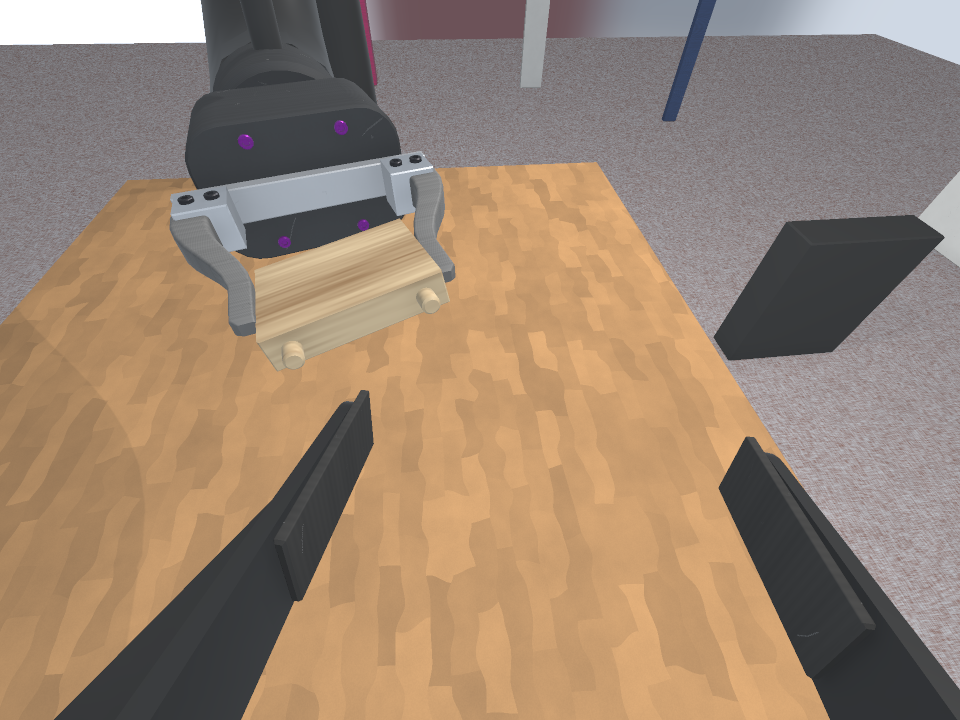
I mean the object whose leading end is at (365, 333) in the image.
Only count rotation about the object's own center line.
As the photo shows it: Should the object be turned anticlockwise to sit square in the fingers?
no
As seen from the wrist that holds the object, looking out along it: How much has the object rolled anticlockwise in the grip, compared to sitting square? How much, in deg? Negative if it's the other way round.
-7.4
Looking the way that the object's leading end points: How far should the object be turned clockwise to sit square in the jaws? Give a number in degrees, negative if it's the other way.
-7.4
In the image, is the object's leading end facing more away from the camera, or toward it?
toward
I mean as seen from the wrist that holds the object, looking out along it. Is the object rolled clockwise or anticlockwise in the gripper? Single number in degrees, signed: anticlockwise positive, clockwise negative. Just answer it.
-7.4
